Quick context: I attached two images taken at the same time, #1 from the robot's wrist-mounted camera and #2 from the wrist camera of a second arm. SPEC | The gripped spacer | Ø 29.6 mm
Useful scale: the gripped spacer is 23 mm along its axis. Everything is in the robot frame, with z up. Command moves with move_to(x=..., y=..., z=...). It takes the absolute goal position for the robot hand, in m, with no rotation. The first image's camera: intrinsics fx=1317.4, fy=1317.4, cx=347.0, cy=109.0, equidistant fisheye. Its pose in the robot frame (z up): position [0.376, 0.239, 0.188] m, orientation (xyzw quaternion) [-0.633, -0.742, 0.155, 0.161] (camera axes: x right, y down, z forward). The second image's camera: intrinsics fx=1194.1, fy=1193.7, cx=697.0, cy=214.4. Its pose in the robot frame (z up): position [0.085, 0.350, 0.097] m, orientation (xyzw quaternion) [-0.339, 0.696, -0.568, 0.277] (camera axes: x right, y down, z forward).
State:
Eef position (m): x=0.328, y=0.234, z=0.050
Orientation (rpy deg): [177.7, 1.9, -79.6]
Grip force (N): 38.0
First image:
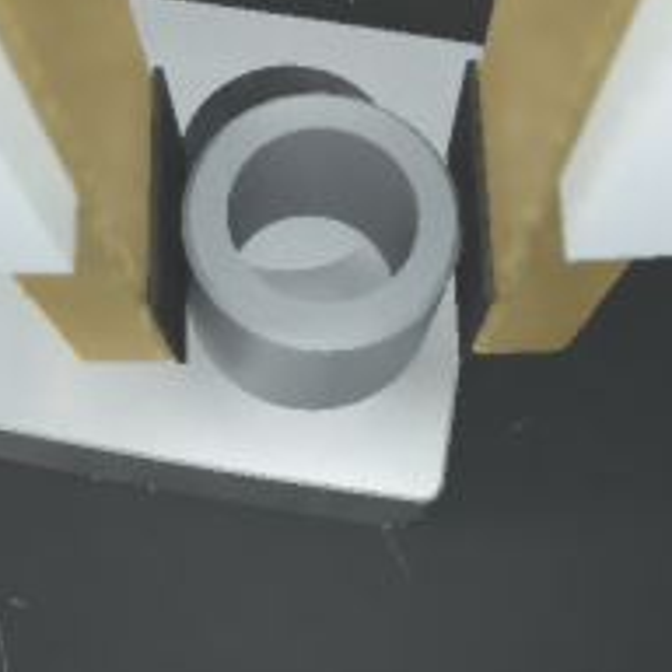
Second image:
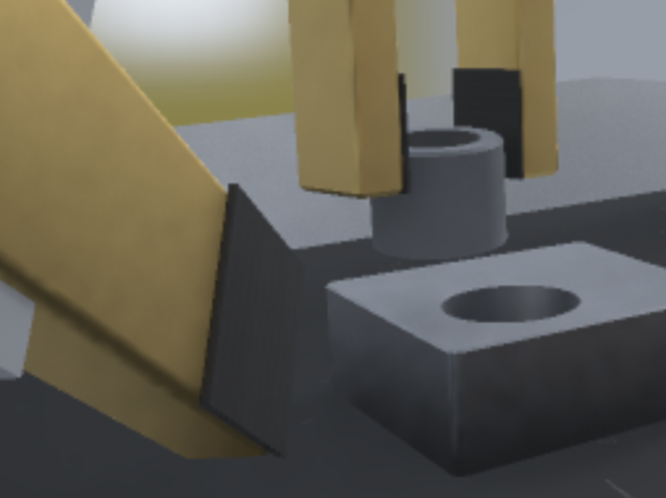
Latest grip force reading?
38.0 N
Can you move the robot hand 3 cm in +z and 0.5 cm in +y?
move_to(x=0.328, y=0.239, z=0.080)
